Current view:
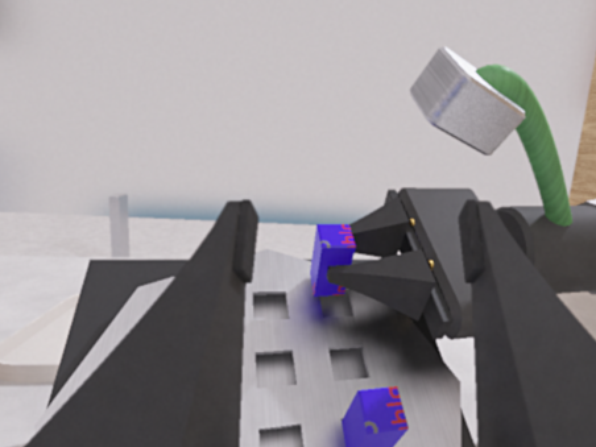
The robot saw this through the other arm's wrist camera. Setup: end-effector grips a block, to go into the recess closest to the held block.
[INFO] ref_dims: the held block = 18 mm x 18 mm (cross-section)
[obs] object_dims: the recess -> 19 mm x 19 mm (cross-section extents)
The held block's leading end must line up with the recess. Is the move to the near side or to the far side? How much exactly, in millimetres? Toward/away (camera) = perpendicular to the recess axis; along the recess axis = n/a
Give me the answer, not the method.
near side, 9.4 mm

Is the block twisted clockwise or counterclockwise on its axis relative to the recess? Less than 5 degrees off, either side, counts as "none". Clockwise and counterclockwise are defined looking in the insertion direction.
none

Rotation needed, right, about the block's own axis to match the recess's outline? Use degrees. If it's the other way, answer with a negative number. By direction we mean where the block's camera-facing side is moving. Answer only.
0

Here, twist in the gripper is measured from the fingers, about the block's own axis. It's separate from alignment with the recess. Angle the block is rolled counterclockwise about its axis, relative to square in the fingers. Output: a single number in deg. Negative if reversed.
0

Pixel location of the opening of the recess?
(336, 303)

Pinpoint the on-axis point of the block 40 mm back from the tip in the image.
(335, 236)

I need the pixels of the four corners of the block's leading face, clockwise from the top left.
(311, 275), (337, 273), (342, 294), (315, 296)

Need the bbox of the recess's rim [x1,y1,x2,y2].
[318, 289, 355, 317]

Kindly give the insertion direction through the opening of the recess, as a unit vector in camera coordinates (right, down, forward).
[-0.23, 0.68, 0.69]

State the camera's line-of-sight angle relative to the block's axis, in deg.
41 degrees

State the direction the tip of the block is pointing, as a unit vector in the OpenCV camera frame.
[-0.17, 0.71, 0.69]

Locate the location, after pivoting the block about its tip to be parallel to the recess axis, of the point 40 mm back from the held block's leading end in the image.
(340, 237)

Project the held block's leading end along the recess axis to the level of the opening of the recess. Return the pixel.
(326, 286)
